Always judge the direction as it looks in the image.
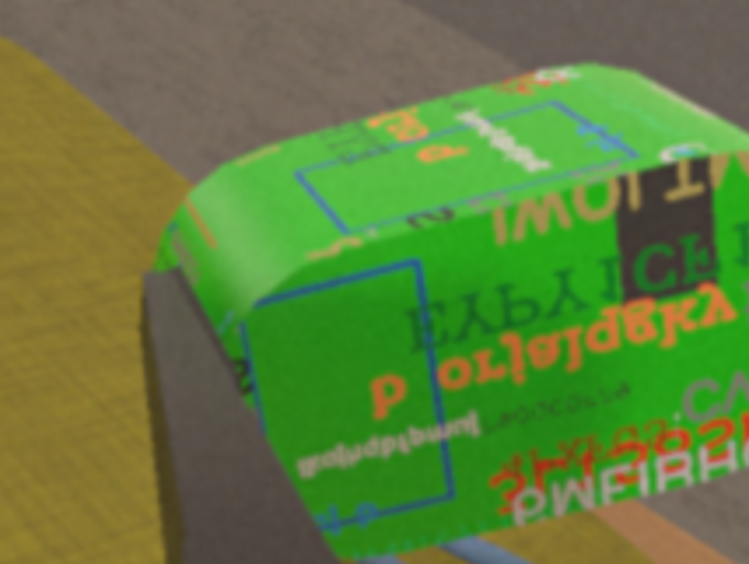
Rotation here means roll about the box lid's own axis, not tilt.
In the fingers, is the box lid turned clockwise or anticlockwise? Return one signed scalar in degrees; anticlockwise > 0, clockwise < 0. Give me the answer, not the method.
15

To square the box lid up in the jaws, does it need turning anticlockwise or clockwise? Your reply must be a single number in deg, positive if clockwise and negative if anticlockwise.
15
